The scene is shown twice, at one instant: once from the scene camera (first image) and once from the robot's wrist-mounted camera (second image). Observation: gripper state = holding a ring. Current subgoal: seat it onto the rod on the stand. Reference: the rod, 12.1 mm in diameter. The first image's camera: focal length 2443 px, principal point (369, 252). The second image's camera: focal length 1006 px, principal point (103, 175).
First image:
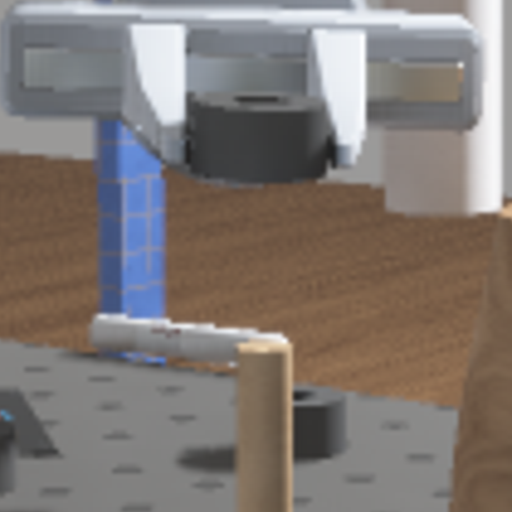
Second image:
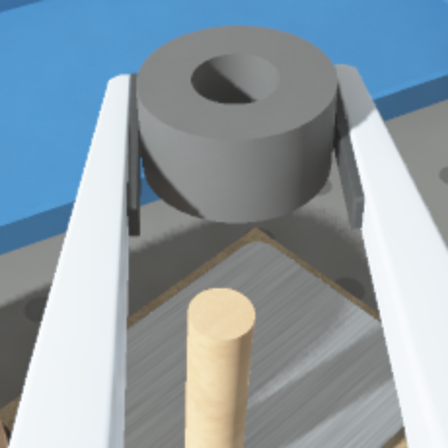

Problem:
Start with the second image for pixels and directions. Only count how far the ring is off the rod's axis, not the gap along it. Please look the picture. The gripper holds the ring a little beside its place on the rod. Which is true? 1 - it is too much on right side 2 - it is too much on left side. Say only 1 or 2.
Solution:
1
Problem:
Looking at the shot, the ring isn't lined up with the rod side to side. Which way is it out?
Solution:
Right
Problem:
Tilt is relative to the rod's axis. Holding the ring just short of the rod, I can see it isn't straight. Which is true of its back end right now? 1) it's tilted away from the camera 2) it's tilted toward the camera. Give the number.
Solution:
1
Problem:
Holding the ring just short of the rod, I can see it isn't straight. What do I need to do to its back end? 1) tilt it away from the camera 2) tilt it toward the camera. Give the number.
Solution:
2
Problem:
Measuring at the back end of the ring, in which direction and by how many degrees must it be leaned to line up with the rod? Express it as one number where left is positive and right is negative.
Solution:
-3°
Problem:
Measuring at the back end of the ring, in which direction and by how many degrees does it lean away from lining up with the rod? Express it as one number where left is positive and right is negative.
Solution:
+3°
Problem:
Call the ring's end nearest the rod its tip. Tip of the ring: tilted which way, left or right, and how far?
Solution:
3° to the right
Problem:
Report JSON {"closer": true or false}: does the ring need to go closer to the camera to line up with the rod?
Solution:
{"closer": false}
